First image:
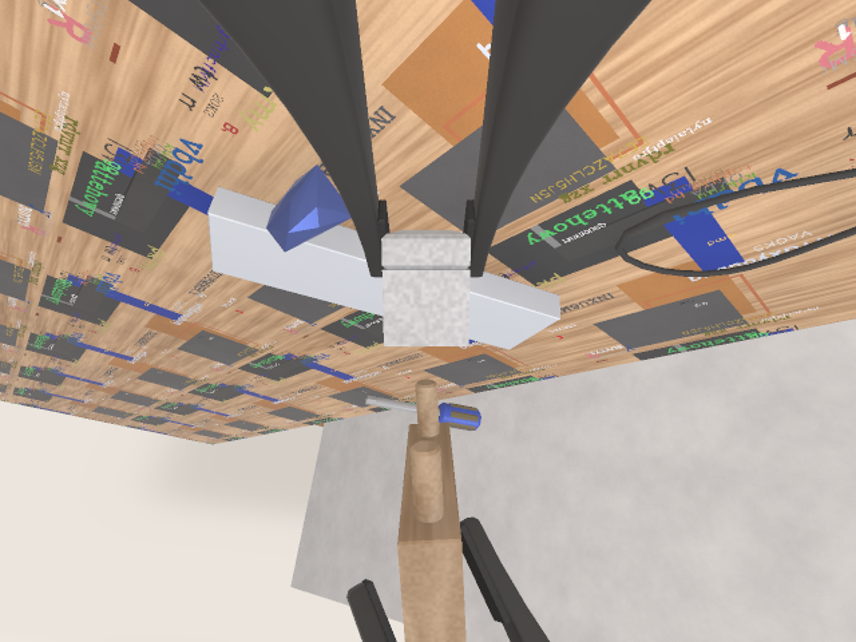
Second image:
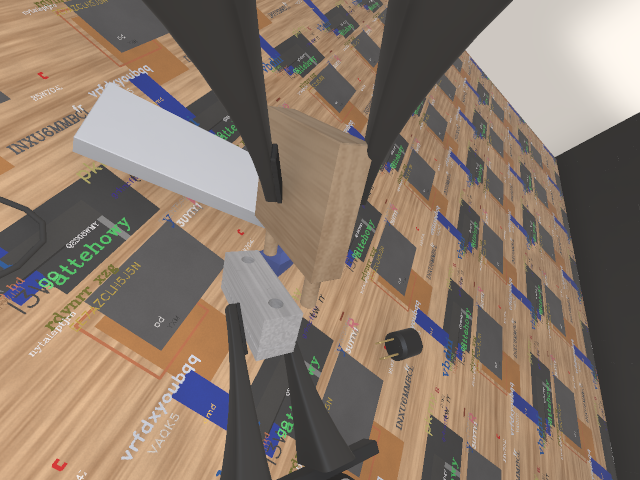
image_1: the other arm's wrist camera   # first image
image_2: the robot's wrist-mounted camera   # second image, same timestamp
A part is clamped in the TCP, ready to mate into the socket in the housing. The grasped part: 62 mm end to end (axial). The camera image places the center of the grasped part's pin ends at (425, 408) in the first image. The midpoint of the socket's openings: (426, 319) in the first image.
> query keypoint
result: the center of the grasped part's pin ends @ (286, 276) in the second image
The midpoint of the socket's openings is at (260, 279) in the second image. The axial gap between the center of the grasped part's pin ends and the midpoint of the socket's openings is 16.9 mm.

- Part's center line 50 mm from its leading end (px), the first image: (436, 588)
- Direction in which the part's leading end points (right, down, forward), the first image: [-0.05, -0.98, -0.21]
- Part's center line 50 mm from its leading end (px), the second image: (307, 157)
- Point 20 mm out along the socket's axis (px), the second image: (267, 243)
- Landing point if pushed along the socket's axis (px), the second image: (279, 308)
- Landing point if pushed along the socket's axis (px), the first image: (425, 339)
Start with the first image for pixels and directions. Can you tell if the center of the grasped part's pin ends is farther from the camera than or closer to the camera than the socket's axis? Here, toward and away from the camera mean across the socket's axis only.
Closer
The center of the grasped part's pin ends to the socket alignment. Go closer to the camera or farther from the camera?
Farther
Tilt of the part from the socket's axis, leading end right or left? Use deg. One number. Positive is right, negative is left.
-3
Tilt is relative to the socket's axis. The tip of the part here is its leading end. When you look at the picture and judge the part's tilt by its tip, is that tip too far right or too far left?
The tip is too far left.
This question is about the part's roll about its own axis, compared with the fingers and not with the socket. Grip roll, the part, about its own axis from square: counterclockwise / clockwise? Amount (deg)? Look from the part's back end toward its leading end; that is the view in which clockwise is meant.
Counterclockwise, 30°
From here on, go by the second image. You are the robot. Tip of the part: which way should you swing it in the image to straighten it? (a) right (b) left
b
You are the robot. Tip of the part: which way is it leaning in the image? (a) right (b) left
a
